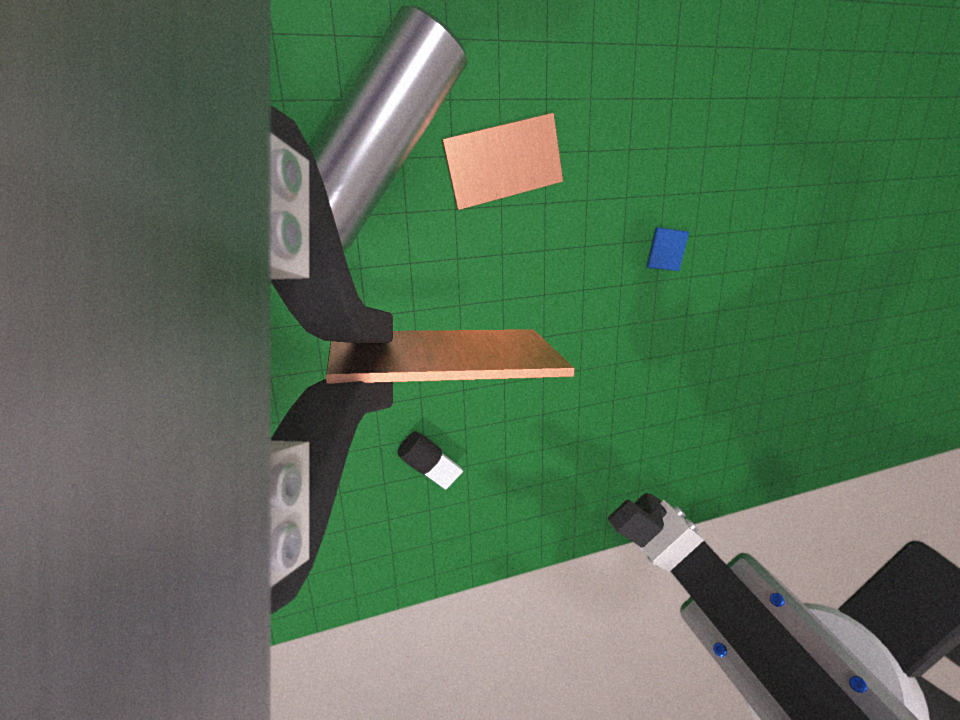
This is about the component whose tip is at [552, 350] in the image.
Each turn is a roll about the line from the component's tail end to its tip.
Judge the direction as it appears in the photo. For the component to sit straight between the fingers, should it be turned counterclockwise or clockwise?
Counterclockwise
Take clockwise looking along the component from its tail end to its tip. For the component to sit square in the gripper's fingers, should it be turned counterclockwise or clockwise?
Counterclockwise
